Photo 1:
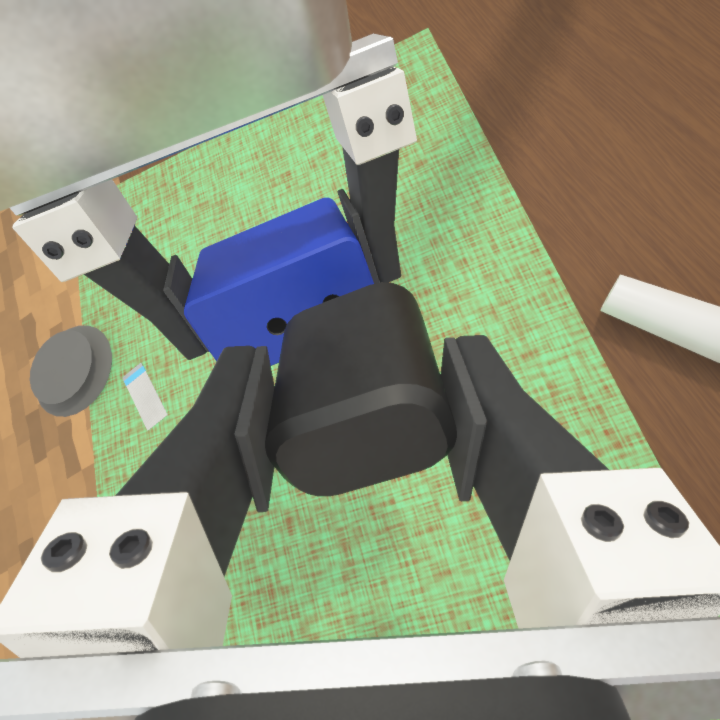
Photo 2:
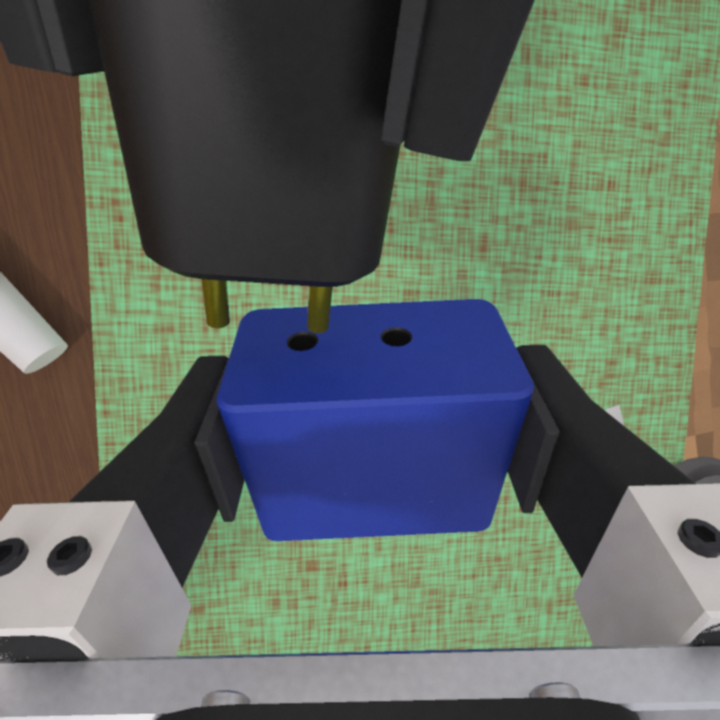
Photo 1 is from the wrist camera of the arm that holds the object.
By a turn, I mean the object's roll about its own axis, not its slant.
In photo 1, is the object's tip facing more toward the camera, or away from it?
Away
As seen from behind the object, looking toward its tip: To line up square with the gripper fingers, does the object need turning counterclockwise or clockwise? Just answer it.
Clockwise
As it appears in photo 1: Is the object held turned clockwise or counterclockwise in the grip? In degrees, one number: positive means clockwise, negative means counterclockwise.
-20.6
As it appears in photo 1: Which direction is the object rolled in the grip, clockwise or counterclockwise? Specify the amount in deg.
20.6° counterclockwise
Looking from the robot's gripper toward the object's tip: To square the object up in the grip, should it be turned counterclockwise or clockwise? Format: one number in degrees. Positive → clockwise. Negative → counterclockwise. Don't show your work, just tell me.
20.6
